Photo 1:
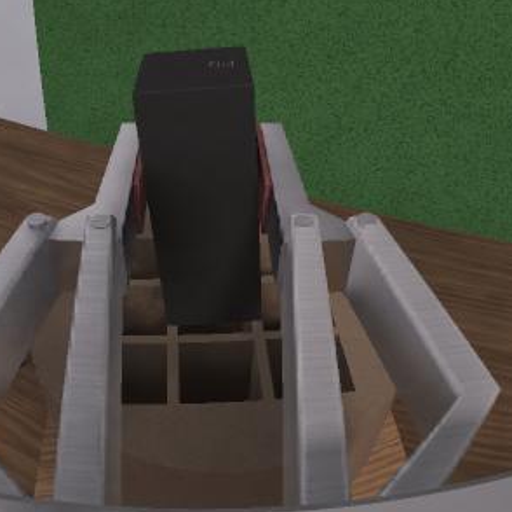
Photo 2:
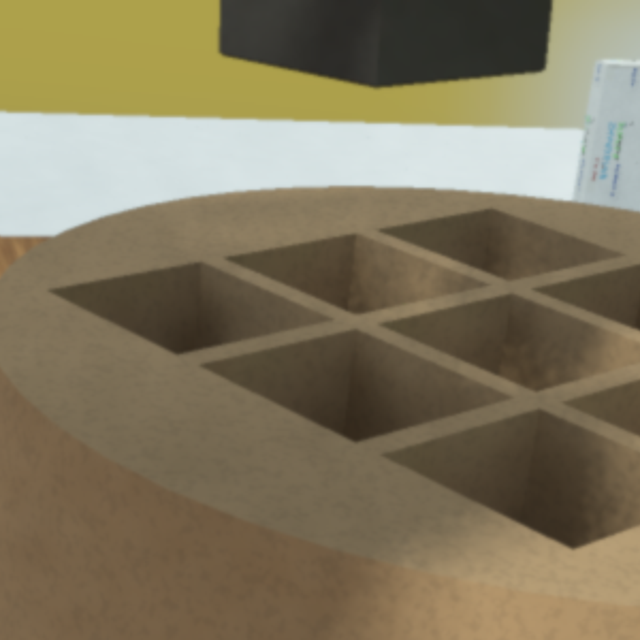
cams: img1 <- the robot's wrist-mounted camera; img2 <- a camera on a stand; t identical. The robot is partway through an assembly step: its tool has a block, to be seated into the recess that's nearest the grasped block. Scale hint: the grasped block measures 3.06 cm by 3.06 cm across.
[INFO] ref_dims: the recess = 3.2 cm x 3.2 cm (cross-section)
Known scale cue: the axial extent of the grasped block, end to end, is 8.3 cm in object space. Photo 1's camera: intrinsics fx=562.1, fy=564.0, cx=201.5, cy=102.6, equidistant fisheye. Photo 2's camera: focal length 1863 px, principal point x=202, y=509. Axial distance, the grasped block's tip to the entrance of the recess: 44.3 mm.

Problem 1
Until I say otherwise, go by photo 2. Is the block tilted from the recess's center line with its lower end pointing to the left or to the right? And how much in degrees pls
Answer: right, 3 degrees
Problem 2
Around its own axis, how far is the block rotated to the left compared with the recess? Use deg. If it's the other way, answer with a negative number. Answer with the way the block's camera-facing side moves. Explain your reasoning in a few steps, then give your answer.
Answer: Across its lower end, its midline runs from x=296, y=71 to x=459, y=57
Matched to the recess, that would run from x=299, y=72 to x=455, y=56
So it's rolled about 2° to the left
Final answer: 2
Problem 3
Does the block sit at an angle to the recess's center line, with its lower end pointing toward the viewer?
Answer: yes
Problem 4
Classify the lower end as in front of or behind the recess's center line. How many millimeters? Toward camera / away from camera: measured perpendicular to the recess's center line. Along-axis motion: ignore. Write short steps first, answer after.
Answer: Photo 2: lower end at x=380, y=64, recess at x=355, y=381
Photo 1: lower end at x=214, y=293, recess at x=218, y=370
Let g be the gap along the axis, d the offset away from photo 2's camera, and s the offset to the right in photo 2
s ≈ -1.9 mm
In photo 2 it looks 42.0 mm out along the axis: 0.94 g + 0.35 d = 42.0
In photo 1 it looks -2.4 mm across the axis (right is positive): -0.74 d + 0.67 s = -2.4
Solving: g = 44.1 mm, d = 1.5 mm
Final answer: behind, 1.5 mm
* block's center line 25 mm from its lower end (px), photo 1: x=208, y=237
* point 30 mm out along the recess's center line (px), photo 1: x=220, y=320
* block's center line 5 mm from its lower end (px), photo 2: x=383, y=25
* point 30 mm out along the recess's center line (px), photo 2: x=381, y=174
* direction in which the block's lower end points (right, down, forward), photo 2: [-0.04, 0.93, 0.37]
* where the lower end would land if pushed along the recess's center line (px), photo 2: x=342, y=376
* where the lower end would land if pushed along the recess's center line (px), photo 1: x=212, y=371
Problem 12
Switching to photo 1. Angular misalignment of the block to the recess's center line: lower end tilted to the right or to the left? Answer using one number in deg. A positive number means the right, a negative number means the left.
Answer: 4
